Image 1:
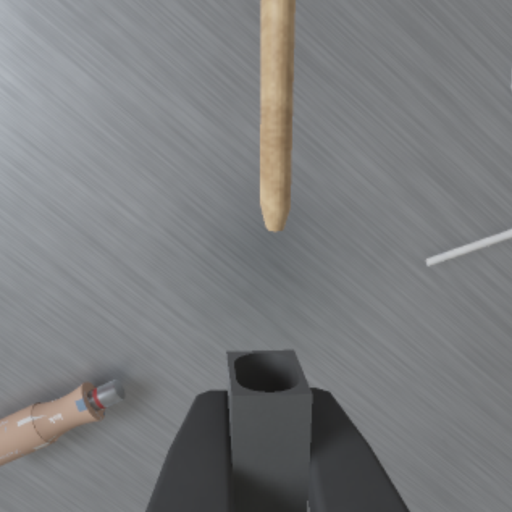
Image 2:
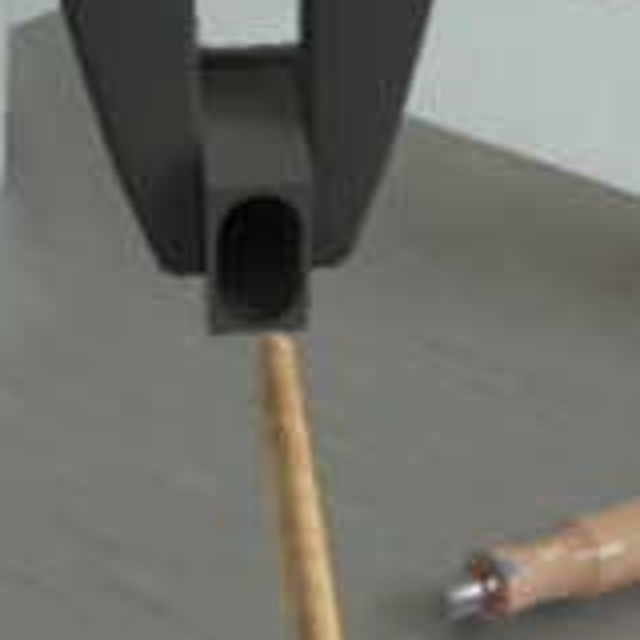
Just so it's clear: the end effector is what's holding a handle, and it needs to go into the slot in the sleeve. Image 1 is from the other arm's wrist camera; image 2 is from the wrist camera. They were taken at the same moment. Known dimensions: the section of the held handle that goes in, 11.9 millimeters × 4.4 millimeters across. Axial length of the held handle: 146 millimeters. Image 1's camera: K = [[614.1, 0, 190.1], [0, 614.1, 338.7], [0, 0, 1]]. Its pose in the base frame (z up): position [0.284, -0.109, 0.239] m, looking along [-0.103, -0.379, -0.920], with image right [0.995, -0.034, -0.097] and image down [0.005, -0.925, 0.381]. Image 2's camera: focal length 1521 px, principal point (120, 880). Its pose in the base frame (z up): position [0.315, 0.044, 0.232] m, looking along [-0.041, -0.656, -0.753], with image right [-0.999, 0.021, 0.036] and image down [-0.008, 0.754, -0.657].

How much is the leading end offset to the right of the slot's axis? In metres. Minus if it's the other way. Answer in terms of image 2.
0.000
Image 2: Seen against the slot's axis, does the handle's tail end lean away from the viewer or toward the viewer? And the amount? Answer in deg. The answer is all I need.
0 deg
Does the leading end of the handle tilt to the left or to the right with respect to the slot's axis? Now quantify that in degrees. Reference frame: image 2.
0 deg
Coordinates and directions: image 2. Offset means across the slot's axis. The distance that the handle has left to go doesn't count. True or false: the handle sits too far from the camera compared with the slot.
False
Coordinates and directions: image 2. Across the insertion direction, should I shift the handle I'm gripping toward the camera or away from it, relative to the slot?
I should shift it away from the camera.
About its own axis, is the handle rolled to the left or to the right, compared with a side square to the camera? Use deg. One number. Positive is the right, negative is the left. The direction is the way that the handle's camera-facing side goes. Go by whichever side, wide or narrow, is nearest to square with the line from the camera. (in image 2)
+9
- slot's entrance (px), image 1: (265, 371)
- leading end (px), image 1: (274, 227)
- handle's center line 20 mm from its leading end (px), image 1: (276, 107)
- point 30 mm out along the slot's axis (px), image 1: (267, 218)
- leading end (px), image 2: (270, 359)
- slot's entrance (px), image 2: (259, 262)
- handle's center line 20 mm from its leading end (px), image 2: (284, 454)
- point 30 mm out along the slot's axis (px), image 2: (277, 384)
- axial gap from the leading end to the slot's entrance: 0.029 m
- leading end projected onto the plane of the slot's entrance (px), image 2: (253, 243)
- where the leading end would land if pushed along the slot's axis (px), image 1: (271, 376)
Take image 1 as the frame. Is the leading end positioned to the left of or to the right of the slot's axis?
right
